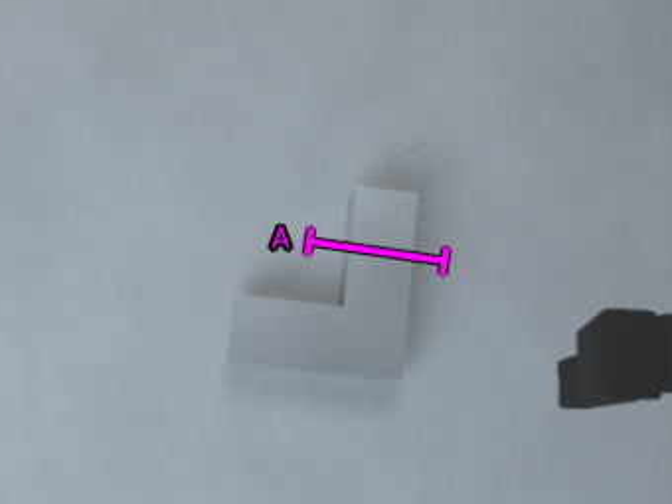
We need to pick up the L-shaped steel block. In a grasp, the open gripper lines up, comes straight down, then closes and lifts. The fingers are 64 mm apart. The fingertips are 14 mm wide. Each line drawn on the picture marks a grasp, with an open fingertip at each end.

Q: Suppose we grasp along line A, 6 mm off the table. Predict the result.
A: It's held firmly, and lifts cleanly.
